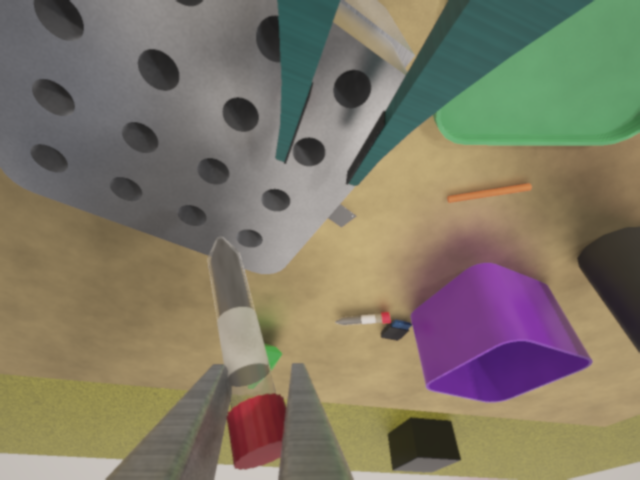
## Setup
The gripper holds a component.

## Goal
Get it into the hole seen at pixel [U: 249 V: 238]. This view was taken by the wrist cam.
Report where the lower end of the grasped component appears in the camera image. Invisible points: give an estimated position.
(220, 239)
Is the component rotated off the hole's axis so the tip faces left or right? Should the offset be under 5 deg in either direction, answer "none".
Left
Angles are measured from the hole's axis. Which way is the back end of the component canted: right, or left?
It's canted right.
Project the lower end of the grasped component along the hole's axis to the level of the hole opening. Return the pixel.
(233, 193)
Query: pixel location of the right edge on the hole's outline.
(262, 241)
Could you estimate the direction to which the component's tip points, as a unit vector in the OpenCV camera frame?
[-0.34, -0.65, 0.68]
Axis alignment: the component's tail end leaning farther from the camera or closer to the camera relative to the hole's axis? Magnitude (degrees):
Closer, 8 deg
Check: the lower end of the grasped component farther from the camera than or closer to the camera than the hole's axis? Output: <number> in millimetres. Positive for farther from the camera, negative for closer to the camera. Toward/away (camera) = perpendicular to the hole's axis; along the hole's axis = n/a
-21.3
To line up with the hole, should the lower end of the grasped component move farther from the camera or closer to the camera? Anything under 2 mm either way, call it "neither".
Farther
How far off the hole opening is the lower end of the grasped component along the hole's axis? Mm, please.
22.9 mm
